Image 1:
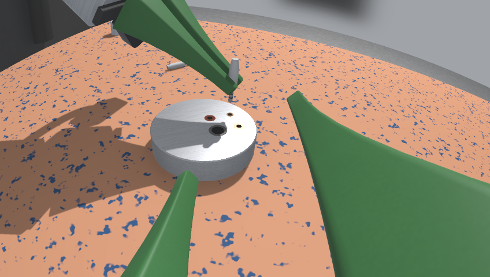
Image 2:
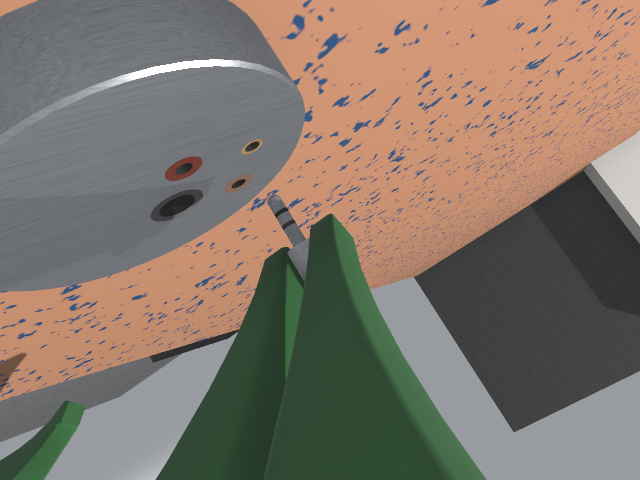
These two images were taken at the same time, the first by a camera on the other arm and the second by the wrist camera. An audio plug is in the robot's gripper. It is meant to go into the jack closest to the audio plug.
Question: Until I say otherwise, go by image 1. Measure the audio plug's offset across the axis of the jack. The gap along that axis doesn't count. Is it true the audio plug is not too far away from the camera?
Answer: Yes
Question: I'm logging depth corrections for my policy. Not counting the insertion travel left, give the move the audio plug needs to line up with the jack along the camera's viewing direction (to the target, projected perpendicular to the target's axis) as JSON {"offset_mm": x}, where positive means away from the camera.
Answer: {"offset_mm": 2}
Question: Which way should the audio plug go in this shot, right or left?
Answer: It should go right.
